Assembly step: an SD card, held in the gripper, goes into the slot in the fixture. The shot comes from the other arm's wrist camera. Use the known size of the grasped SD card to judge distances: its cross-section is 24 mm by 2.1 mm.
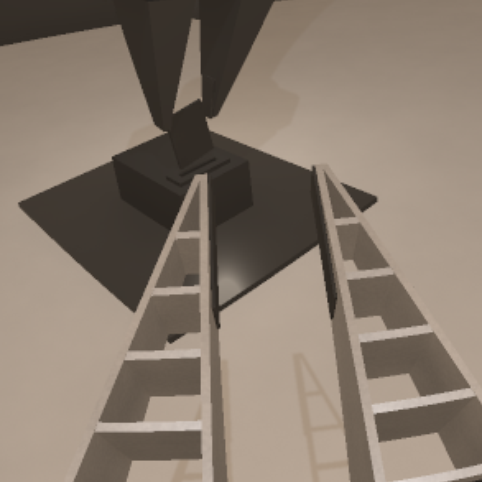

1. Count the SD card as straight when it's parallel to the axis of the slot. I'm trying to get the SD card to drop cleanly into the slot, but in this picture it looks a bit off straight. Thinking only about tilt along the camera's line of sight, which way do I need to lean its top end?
Away from the camera
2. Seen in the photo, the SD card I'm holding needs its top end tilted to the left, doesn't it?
No
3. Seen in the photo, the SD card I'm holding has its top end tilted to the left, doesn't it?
Yes
